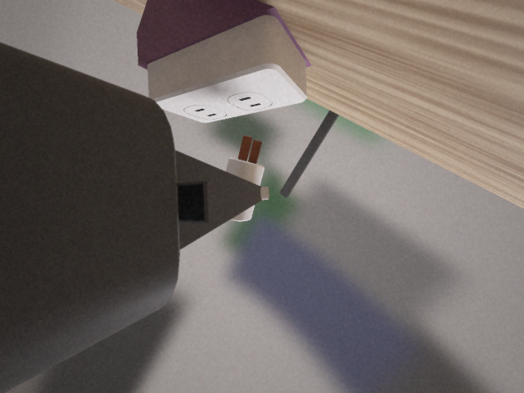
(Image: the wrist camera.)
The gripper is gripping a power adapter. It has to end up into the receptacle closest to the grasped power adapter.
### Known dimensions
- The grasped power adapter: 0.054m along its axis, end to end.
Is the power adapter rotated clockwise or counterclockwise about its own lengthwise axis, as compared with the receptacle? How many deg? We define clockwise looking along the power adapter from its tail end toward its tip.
0°
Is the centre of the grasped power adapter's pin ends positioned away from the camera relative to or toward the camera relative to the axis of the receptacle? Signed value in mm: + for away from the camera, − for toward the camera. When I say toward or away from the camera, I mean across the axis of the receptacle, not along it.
2.0
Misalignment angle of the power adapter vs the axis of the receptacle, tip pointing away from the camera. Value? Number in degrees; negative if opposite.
-6
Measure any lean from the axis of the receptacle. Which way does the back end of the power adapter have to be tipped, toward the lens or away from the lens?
Toward the lens
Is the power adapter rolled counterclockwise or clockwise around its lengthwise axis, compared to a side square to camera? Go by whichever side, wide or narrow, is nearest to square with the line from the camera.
counterclockwise
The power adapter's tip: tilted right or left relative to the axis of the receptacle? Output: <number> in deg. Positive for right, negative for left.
17
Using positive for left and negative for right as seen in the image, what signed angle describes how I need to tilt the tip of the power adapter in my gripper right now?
17°
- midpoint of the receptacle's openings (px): (250, 102)
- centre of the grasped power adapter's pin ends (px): (253, 138)
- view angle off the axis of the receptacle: 70°
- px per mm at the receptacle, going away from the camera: 0.6
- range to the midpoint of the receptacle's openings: 16.4 cm
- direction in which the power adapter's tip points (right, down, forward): [0.26, -0.96, -0.11]
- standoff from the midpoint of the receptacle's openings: 23.2 mm
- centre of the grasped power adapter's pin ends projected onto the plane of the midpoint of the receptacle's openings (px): (251, 103)
